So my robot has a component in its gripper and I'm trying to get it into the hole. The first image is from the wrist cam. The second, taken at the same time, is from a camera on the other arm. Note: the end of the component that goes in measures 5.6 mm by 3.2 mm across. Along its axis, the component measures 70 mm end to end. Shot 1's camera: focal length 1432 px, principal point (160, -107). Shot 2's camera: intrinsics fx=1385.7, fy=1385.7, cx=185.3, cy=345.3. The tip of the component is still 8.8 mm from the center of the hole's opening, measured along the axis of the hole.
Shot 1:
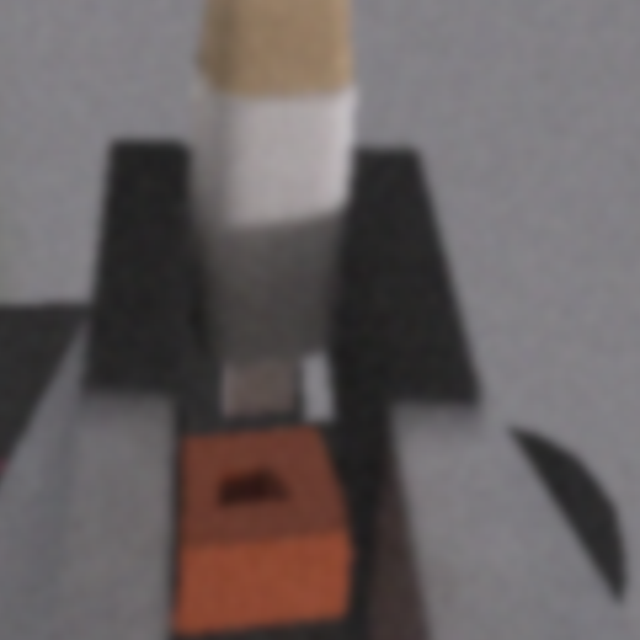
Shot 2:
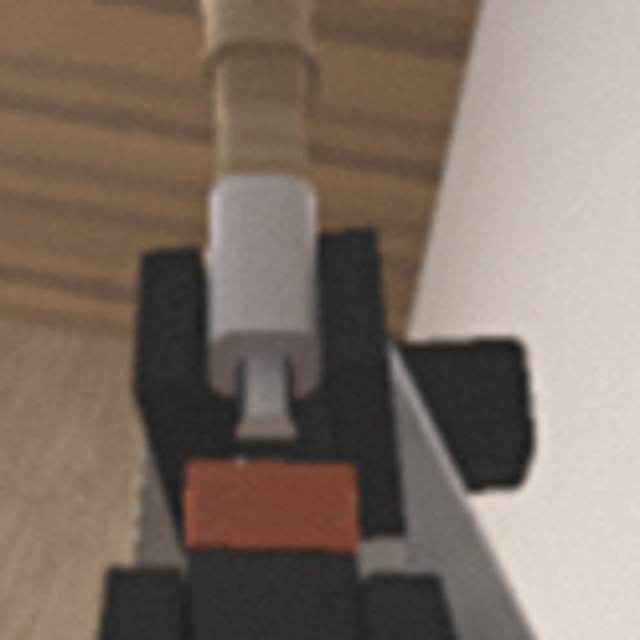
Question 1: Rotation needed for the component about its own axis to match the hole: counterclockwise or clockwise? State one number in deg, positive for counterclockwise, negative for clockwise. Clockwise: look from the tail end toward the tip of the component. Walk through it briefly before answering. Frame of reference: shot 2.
Across its tip, its midline runs from (235, 424) to (296, 426)
Matched to the hole, that would run from (235, 424) to (296, 426)
So it's rolled about 0°
Answer: 0
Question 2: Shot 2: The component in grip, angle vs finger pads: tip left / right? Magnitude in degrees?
0°
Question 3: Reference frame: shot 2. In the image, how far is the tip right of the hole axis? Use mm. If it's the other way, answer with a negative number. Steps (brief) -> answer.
Tip at (265, 425), hole at (267, 503)
Gap along the axis ≈ 8.8 mm
Pushed straight in, it lands at (267, 504)
Its miss has a component of 0.1 px left
Scale that way ≈ 11.54 px/mm
Offset = 0.1 / 11.54 = 0.0 mm
Answer: 0.0
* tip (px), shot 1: (254, 398)
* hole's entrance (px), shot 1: (249, 485)
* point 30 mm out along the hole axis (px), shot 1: (267, 163)
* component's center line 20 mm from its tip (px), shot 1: (267, 178)
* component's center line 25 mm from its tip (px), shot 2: (262, 237)
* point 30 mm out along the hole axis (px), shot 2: (262, 262)
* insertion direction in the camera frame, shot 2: [-0.02, 0.74, -0.68]
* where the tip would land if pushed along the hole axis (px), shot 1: (249, 486)
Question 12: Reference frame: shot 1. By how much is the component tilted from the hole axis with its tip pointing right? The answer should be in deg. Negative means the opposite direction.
0
